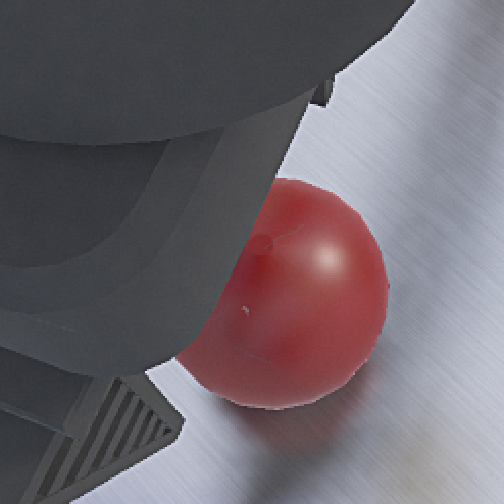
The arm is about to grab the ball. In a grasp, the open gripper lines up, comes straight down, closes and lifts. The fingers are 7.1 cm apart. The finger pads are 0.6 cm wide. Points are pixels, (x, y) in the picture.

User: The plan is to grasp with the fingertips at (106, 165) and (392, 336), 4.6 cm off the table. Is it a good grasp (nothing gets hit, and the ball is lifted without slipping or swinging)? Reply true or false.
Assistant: false
